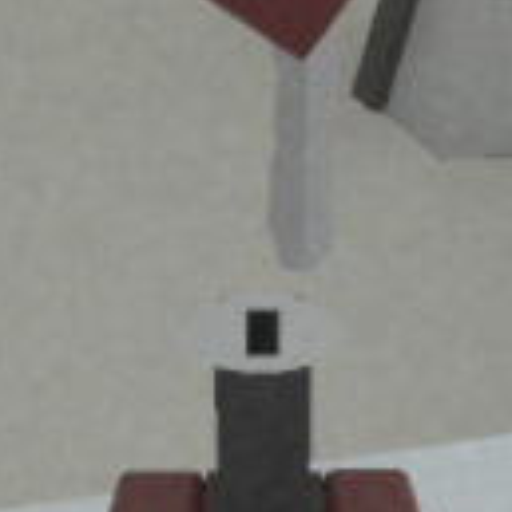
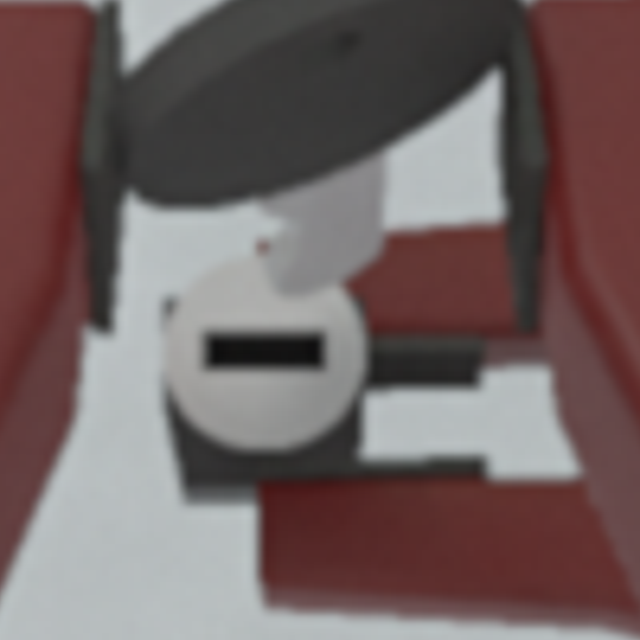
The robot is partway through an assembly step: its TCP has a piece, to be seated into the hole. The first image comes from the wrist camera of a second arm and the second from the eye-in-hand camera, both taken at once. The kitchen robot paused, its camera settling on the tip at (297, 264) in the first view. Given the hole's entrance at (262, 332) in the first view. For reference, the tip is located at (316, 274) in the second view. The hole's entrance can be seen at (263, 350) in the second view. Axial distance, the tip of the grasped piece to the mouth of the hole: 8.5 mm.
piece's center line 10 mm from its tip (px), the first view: (298, 150)
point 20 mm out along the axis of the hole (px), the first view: (261, 116)
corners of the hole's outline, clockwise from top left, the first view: (246, 309), (278, 309), (280, 357), (245, 357)
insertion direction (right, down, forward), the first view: [0.01, 0.82, 0.58]
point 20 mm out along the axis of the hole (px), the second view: (257, 263)
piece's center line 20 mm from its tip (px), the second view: (316, 174)
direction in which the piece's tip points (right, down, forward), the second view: [0.03, 0.36, 0.93]
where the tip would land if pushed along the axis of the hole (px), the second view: (317, 310)
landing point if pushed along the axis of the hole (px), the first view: (296, 353)

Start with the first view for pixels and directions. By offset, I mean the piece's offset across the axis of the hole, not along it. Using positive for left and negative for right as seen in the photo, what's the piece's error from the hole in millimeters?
-3.0 mm

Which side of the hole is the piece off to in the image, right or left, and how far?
Right, 3.0 mm

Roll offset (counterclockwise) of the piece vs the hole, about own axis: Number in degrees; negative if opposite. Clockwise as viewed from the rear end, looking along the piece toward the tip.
23

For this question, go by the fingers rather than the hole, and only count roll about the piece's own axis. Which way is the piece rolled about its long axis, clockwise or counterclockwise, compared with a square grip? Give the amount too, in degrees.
counterclockwise, 23°

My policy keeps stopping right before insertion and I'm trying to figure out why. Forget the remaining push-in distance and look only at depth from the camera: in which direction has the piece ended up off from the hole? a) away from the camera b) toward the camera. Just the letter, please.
b

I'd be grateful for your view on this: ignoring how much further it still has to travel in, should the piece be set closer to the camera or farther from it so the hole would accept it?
farther

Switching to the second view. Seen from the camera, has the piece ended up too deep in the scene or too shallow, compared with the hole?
Too deep
